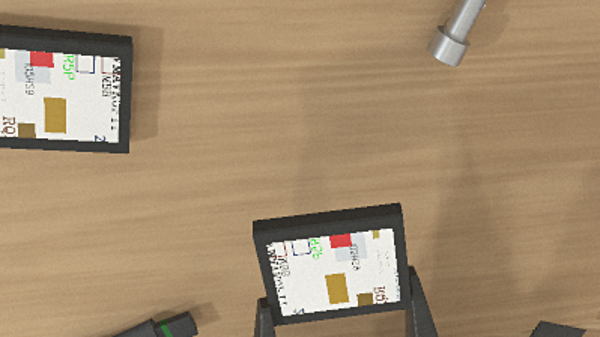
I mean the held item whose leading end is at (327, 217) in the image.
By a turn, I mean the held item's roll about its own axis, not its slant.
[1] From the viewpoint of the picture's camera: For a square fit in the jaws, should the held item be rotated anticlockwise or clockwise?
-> Anticlockwise
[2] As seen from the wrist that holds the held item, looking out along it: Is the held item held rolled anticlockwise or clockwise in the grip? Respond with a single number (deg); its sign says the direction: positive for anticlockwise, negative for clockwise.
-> 10
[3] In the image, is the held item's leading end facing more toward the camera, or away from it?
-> Toward
